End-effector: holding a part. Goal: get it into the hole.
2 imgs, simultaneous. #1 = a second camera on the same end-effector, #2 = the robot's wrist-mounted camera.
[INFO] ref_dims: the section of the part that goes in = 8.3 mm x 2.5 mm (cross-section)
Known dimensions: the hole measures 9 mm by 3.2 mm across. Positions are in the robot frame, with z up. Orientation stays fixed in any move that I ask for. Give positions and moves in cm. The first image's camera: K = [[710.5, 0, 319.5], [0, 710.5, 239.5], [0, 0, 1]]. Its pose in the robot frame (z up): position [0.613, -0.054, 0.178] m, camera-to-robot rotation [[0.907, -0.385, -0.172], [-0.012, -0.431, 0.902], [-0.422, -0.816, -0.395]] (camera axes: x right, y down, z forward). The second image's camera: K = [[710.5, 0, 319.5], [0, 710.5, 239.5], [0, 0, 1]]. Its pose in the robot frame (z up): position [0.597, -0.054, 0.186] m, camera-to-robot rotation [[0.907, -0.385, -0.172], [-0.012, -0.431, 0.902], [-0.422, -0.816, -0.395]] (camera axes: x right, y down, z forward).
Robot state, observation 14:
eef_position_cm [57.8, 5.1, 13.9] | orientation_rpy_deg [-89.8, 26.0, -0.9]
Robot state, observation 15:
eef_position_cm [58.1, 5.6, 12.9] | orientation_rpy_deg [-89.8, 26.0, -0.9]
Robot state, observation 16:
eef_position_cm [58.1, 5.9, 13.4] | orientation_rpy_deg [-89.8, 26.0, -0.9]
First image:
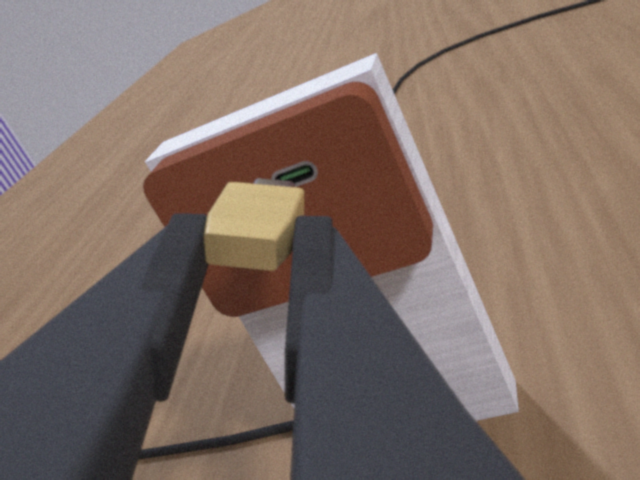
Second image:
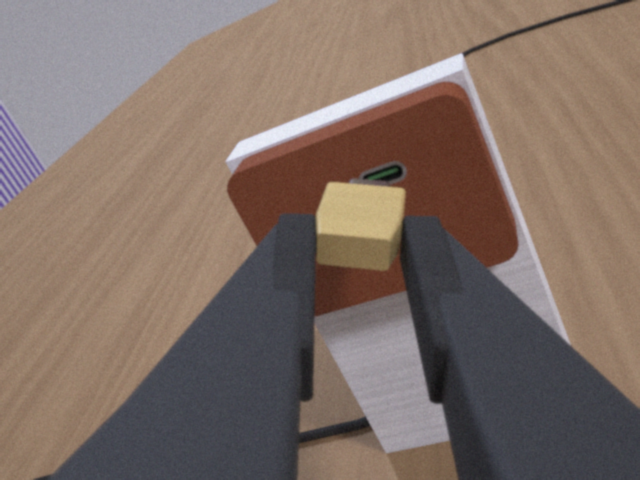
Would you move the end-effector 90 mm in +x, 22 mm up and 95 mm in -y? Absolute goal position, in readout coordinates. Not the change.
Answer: [67.1, -3.6, 15.6]
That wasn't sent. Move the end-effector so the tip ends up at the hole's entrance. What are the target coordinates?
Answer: [58.3, 7.0, 13.1]
